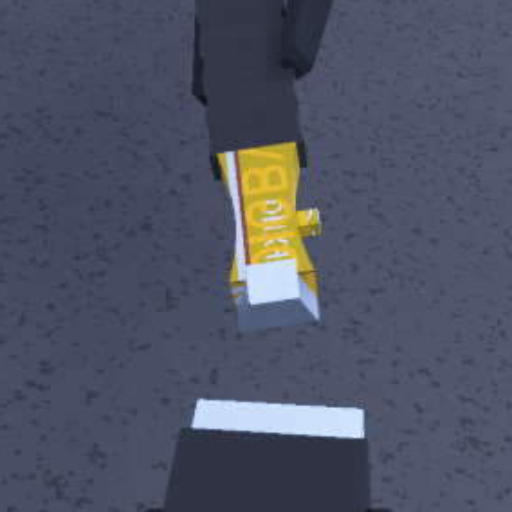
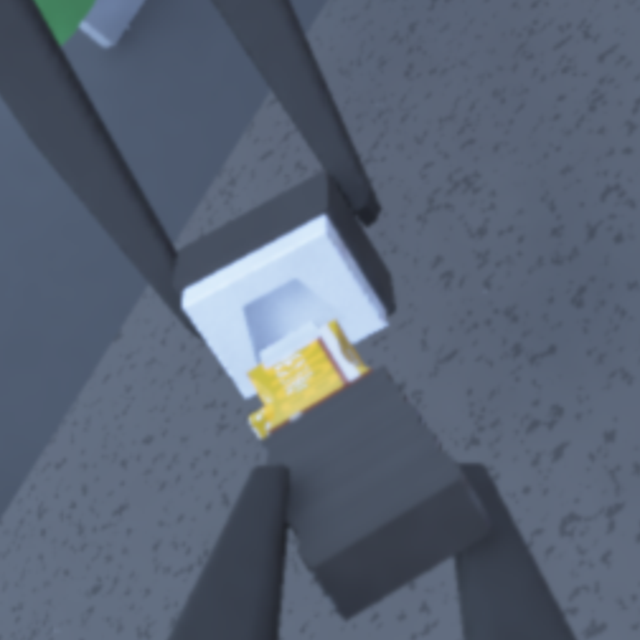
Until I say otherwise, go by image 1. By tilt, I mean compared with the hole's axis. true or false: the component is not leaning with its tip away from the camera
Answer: false

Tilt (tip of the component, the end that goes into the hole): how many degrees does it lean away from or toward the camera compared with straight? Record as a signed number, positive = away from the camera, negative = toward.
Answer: 6°

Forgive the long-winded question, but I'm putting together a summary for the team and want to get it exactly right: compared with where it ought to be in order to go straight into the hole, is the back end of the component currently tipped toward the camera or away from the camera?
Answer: Toward

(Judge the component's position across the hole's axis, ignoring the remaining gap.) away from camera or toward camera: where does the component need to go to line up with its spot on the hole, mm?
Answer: away from camera, 2.1 mm

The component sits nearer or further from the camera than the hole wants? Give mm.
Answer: Nearer, 2.1 mm.

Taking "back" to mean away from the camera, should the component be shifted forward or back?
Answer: back

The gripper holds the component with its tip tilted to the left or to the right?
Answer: The tip is tilted to the right.

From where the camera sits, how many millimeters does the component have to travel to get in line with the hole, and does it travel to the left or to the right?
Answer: 4.9 mm, to the right
